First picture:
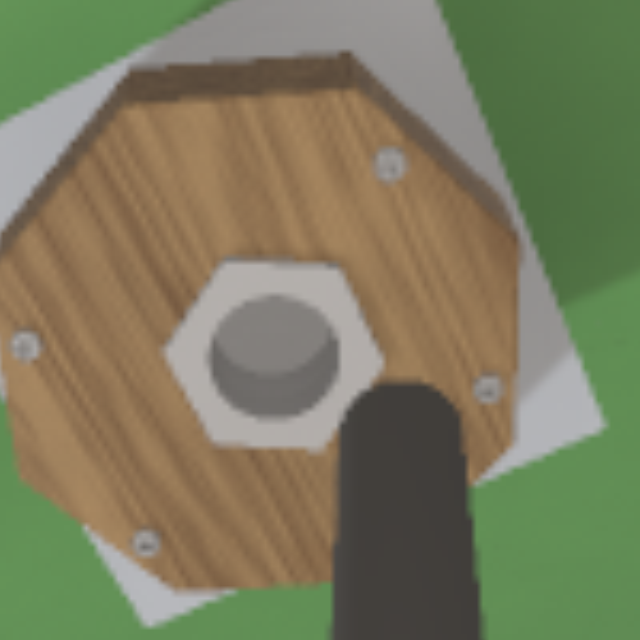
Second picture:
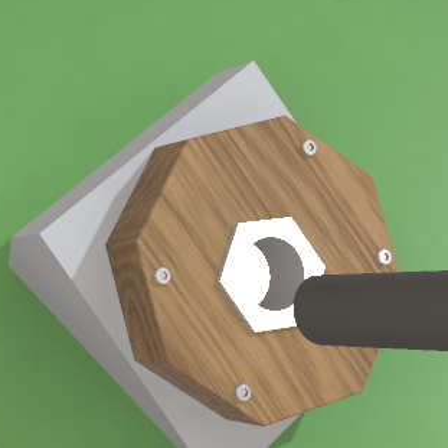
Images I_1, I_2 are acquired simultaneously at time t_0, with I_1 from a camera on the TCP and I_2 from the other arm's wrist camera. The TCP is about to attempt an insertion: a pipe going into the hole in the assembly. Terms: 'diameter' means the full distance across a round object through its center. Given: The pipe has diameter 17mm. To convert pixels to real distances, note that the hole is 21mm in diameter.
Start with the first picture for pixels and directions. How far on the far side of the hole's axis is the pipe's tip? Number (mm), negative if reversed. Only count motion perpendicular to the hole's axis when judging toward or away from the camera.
-4
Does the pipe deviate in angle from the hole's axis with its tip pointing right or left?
right
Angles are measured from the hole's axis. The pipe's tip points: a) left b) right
b
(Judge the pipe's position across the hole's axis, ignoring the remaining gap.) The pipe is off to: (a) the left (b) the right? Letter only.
b
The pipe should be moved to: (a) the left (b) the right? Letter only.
a
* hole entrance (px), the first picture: (274, 359)
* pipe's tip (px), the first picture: (400, 438)
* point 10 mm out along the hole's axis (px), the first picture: (276, 385)
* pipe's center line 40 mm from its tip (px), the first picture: (405, 586)
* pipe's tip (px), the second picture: (321, 309)
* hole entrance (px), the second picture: (273, 273)
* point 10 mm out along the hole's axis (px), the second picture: (293, 273)
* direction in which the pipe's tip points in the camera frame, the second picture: [-0.38, 0.19, 0.90]
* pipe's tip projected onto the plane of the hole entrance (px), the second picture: (230, 308)
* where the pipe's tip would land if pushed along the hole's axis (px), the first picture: (377, 317)
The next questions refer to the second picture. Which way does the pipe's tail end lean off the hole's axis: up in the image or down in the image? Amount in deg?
0°
